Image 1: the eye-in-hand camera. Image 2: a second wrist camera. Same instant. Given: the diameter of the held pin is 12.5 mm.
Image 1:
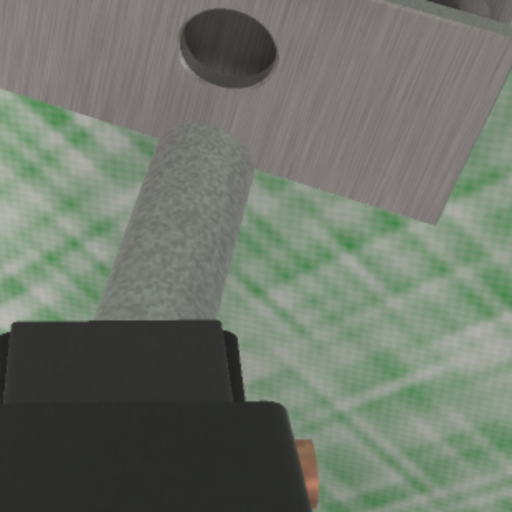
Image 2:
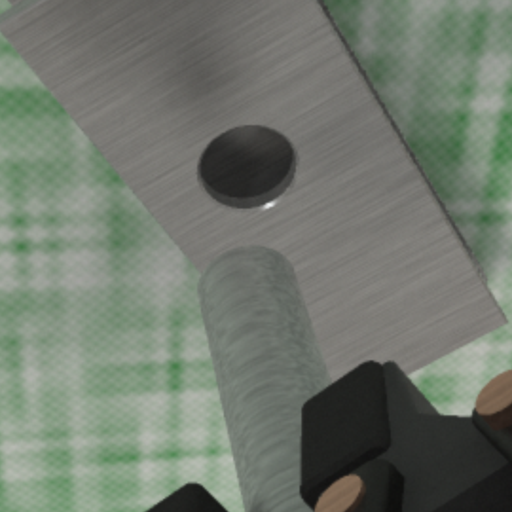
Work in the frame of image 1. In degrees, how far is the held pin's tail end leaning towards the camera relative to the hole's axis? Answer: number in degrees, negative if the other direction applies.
-2.2

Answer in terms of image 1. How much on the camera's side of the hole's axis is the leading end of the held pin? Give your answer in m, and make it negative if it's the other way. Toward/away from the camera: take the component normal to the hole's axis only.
0.003

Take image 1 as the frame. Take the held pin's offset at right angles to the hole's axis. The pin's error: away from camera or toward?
Toward the camera.

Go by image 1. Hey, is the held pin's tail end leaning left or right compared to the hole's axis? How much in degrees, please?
0.7 degrees right

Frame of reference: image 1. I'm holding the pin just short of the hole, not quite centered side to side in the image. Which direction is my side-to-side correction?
Leftward.
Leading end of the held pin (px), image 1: (204, 162)
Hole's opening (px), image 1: (226, 51)
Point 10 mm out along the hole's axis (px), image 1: (211, 94)
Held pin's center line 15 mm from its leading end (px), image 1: (175, 254)
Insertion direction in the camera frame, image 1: [0.28, -0.56, 0.78]
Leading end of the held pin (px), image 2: (247, 286)
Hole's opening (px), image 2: (248, 170)
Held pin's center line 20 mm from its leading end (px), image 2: (276, 393)
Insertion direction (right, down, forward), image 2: [-0.19, -0.60, 0.78]
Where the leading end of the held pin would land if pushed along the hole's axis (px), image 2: (221, 171)
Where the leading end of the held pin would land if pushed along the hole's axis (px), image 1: (245, 37)

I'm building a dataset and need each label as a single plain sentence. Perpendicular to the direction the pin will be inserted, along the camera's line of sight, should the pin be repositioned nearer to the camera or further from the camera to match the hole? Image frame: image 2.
It should be repositioned further from the camera.

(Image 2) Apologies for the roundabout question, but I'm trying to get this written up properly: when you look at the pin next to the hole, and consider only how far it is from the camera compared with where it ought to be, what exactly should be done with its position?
Move it farther from the camera
